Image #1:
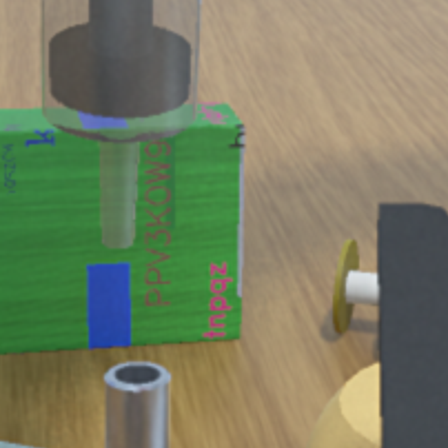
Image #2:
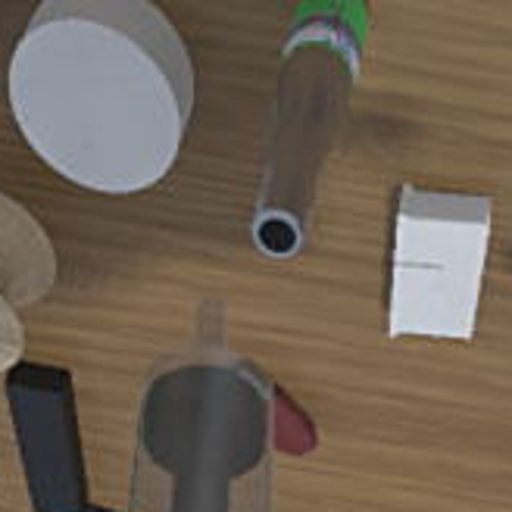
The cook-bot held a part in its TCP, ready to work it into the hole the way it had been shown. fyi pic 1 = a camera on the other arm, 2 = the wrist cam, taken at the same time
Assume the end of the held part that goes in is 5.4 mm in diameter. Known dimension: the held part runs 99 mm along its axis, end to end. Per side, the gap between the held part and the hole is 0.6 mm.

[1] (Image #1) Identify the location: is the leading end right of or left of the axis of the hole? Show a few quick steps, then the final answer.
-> Leading end at (117, 241), hole at (137, 374)
Gap along the axis ≈ 16.9 mm
Pushed straight in, it lands at (118, 352)
Its miss has a component of 18.5 px left
Scale that way ≈ 7.15 px/mm
Offset = 18.5 / 7.15 = 2.6 mm
Answer: left
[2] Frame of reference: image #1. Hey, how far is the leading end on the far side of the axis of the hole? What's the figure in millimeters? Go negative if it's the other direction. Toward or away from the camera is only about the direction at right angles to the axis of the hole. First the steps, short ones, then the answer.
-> Image #1: leading end at (117, 241), hole at (137, 374)
Image #2: leading end at (212, 306), hole at (277, 236)
Let g be the gap along the axis, d the offset away from image #1's camera, and s the offset to the right in image #1
s ≈ -2.6 mm
In image #1 it looks 18.5 mm out along the axis: 0.91 g + 0.42 d = 18.5
In image #2 it looks -7.2 mm across the axis (right is positive): -1.0 d - 0.09 s = -7.2
Solving: g = 16.9 mm, d = 7.4 mm
Answer: 7.4
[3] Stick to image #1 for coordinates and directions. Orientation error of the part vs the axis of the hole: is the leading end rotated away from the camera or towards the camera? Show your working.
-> If it were straight, the part would be seen about 70° from end-on
It's seen about 61° from end-on
Its rear end leans 70 - 61 = 9° towards the camera, so its leading end points away from the camera
Answer: away
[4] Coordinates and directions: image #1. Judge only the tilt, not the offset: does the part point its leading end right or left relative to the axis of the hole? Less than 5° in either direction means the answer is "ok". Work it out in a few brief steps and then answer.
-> Leading end at (117, 241)
30 mm back along its center line: (120, 37)
If it were straight, that would be at (115, 27)
The difference has a component of 5.7 px right
At about 7.72 px/mm, that's 5.7 / 7.72 = 0.7 mm
Its rear end leans asin(0.7 / 30) = 1° that way, so its leading end points left
Answer: ok
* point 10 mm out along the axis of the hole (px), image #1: (137, 307)
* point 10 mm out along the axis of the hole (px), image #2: (267, 275)
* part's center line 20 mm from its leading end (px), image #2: (206, 397)
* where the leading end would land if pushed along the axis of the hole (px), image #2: (232, 238)
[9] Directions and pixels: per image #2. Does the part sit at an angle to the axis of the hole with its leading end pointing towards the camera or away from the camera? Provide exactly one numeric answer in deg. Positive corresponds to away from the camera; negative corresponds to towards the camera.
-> 2
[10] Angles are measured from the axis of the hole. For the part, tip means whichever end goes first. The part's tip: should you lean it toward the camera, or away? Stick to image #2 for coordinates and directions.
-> toward
